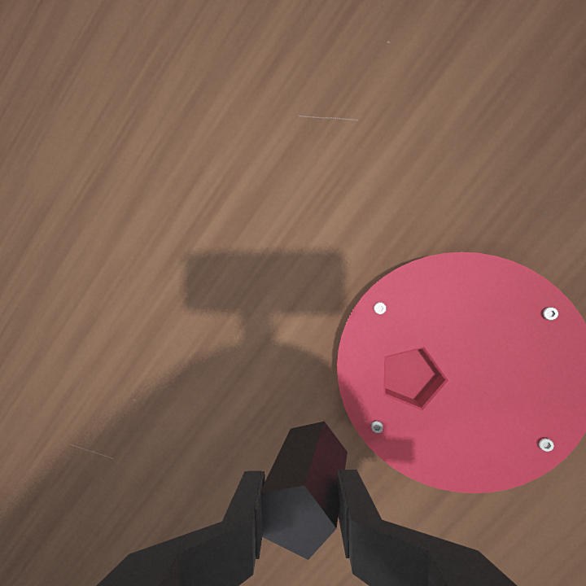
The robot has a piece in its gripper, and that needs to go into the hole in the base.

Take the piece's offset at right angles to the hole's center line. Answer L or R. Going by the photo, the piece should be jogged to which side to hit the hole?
R
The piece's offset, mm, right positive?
-36.2 mm
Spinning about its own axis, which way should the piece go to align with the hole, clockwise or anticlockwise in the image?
It should go clockwise.
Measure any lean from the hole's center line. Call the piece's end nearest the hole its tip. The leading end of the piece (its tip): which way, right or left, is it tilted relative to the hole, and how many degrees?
Right, 4°
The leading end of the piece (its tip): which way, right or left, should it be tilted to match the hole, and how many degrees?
Left, 4°
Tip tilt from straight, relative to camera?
7° toward the camera.
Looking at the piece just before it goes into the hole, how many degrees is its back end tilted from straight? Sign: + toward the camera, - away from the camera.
-7°
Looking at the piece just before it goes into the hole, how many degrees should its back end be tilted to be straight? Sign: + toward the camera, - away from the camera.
+7°
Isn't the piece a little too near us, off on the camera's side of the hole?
No
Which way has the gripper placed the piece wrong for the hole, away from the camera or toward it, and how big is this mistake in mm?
Away from the camera, 22.1 mm.
